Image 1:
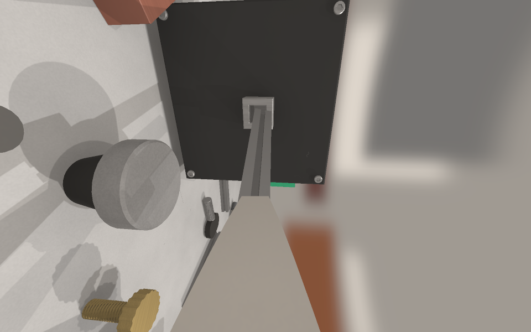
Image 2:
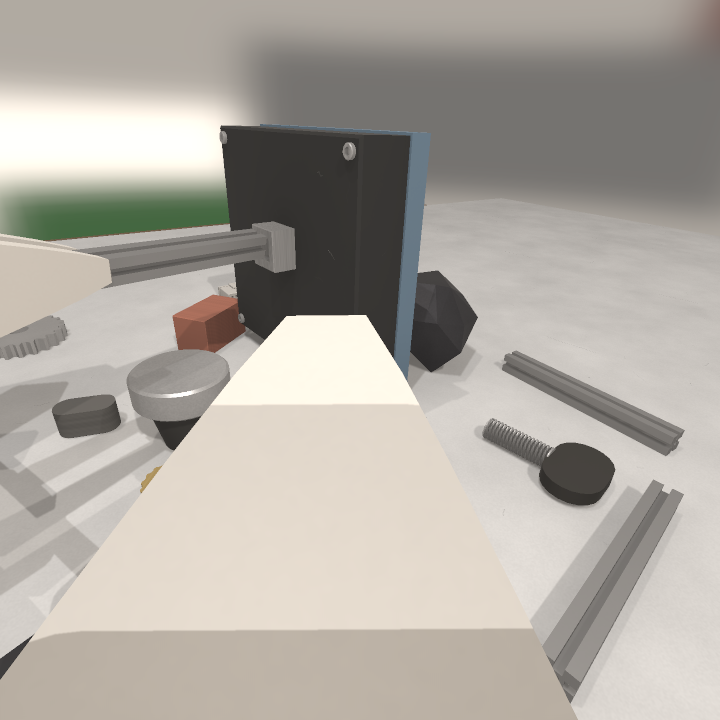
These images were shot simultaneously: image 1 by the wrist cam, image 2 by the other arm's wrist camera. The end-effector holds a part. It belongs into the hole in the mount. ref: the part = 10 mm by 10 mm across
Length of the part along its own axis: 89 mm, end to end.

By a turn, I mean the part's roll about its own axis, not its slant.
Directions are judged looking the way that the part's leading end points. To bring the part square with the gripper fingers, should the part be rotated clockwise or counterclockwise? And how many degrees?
11 degrees counterclockwise
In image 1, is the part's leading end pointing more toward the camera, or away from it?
Away
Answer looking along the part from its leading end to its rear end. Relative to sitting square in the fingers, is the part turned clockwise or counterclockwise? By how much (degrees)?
11 degrees counterclockwise
